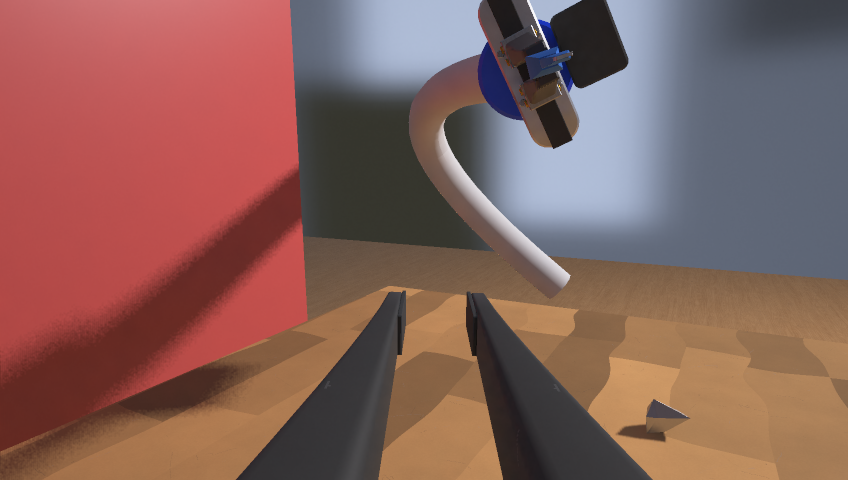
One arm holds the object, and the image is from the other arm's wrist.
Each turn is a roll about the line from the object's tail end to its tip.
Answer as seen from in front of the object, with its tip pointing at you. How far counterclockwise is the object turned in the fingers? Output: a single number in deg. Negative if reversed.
-10
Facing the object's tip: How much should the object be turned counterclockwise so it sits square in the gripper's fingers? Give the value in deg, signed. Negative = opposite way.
10
